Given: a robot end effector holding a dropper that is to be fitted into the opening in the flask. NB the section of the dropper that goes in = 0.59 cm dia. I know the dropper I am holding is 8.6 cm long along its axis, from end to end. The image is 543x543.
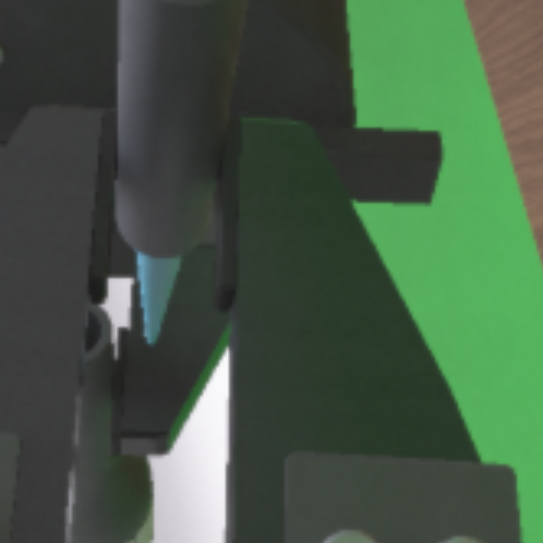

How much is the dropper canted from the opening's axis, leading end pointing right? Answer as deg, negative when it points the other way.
-1
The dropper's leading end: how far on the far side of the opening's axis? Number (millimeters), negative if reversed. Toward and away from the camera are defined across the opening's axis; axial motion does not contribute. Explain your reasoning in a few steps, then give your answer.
Leading end at (151, 339), opening at (74, 330)
Gap along the axis ≈ 1.4 mm
Pushed straight in, it lands at (151, 344)
Its miss has a component of 18.4 px towards the camera
Scale that way ≈ 7.36 px/mm
Offset = 18.4 / 7.36 = 2.5 mm
Answer: -2.5
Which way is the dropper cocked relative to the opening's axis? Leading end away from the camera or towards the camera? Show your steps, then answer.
If it were straight, the dropper would be seen about 25° from end-on
It's seen about 18° from end-on
Its back end leans 25 - 18 = 7° towards the camera, so its leading end points away from the camera
Answer: away
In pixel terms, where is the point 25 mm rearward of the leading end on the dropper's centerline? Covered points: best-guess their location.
(158, 267)
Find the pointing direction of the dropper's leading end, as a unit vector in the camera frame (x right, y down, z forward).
[-0.03, 0.53, 0.85]
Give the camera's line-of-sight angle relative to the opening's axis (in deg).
26
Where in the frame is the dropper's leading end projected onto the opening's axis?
(74, 325)
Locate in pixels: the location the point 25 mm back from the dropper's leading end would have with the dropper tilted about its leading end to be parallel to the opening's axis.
(152, 239)
